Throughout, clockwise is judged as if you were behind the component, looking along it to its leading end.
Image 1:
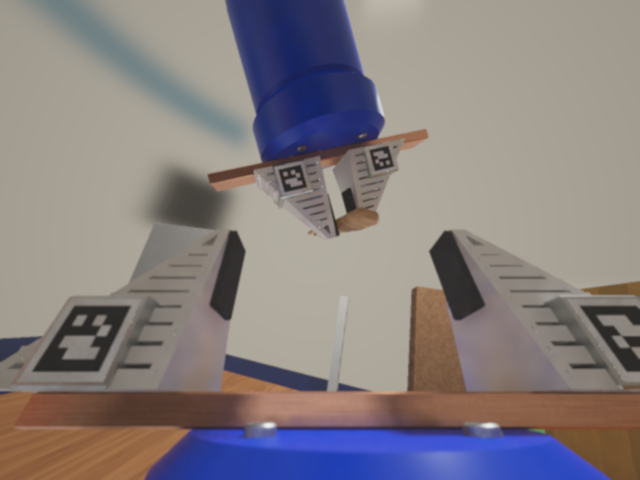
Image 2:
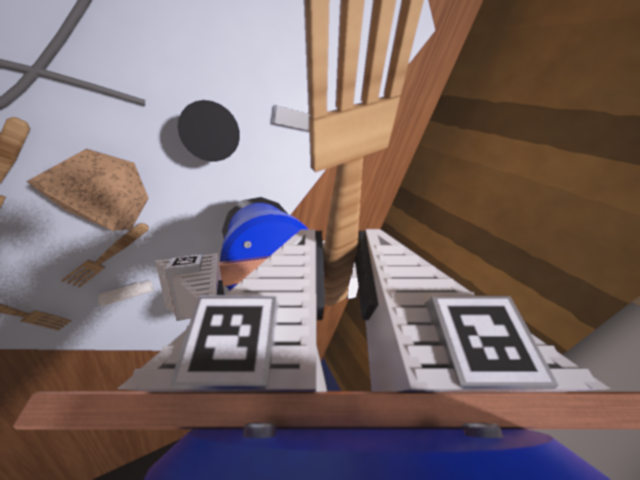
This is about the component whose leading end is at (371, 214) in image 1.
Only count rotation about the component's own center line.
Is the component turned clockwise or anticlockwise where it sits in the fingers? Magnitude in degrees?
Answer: 29 deg anticlockwise
